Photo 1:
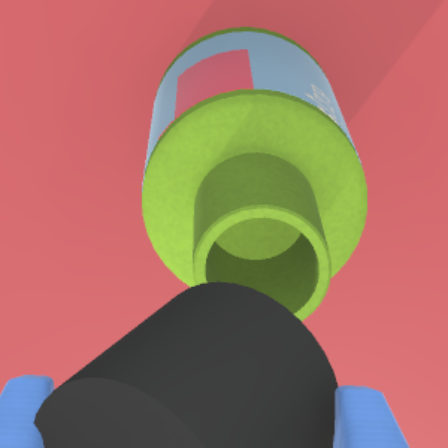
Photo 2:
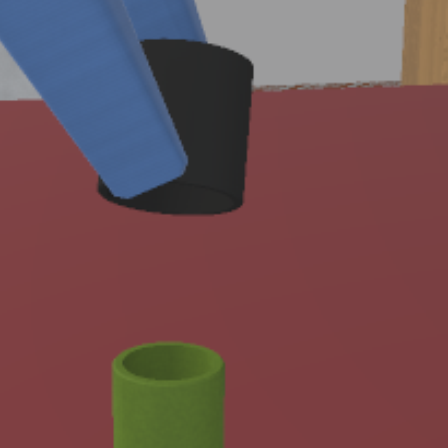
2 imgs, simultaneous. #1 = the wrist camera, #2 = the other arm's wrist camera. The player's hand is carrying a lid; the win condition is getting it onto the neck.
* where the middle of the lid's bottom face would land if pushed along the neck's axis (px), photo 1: (236, 273)
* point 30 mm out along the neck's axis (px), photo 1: (276, 399)
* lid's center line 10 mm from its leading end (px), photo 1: (195, 429)
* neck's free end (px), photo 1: (262, 270)
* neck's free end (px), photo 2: (168, 362)
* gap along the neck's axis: 26.1 mm
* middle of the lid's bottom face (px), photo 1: (243, 382)
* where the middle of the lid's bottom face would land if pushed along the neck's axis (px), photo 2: (170, 354)
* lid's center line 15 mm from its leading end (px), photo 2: (178, 106)
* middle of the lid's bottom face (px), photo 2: (170, 198)
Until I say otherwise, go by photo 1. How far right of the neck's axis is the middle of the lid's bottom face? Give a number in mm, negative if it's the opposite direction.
-3.3
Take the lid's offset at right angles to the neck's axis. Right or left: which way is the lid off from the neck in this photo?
It's off to the left.
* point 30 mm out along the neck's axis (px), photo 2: (168, 180)
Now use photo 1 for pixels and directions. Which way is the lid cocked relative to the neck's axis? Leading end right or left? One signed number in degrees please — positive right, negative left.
30
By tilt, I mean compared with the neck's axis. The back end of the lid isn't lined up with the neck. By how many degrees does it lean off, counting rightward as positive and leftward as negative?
-30°
